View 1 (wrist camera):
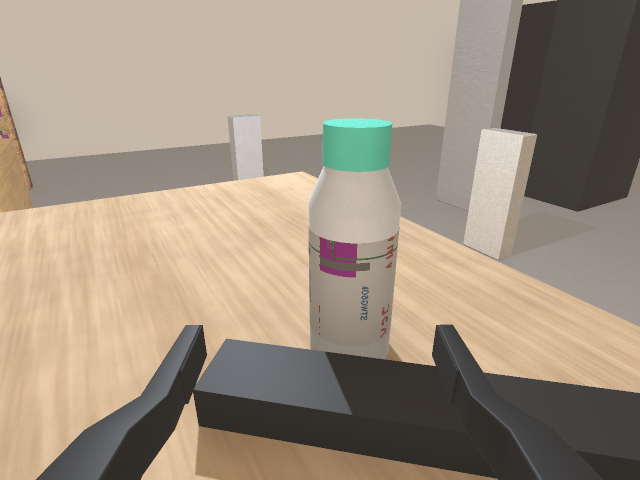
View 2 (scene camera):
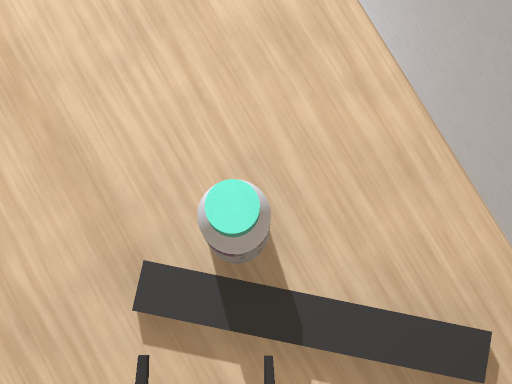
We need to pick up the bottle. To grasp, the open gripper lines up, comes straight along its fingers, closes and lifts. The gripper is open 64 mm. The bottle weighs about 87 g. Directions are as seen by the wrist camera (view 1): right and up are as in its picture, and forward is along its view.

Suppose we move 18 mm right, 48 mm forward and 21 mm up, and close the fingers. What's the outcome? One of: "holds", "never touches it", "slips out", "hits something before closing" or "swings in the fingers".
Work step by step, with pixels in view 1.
Open fingertips: [284, 258] and [443, 258]
Their height above the table: 61 mm
Way in: clear.
Between the pads: nothing. They close 3 mm short of it.
Answer: never touches it

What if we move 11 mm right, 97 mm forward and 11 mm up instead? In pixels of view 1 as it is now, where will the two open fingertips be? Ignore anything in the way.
[280, 273] and [402, 273]

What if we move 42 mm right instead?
[354, 341] and [583, 341]

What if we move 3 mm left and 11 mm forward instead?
[206, 331] and [413, 330]

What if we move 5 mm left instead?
[185, 340] and [414, 340]
